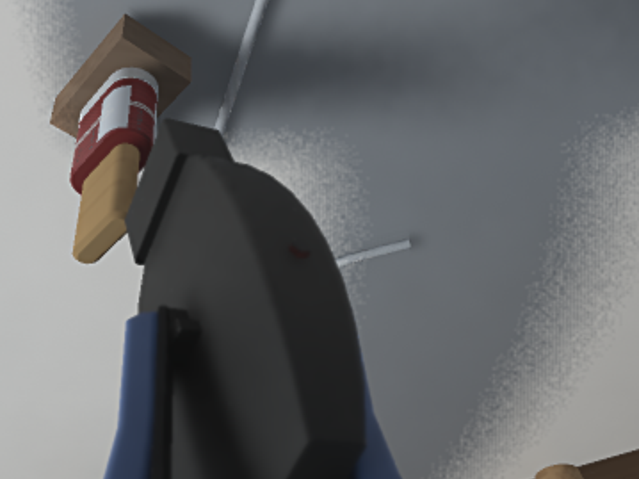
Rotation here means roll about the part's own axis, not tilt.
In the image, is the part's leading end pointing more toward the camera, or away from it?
away
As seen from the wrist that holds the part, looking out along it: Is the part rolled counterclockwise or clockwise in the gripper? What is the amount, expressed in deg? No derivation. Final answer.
clockwise, 25 degrees
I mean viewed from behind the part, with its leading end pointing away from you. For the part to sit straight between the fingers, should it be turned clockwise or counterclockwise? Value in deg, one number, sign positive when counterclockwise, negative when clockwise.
25
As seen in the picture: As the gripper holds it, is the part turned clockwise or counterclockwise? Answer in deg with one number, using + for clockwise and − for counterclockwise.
25
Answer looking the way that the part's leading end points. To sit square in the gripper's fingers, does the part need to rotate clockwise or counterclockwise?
counterclockwise
